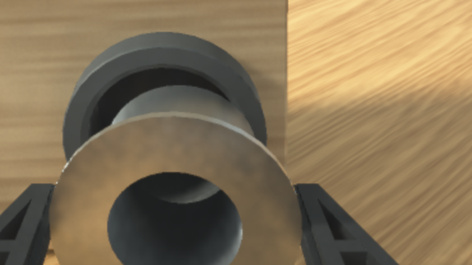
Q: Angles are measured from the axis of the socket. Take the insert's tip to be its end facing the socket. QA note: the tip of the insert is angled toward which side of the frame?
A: Right
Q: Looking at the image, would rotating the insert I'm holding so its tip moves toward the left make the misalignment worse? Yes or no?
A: No
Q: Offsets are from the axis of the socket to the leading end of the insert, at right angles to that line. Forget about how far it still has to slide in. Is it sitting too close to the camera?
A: No
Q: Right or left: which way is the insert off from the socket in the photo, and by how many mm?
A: Right, 4.1 mm
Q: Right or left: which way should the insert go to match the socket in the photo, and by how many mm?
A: Left, 4.1 mm
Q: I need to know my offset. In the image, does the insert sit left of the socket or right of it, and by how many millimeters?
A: Right of it, 4.1 mm
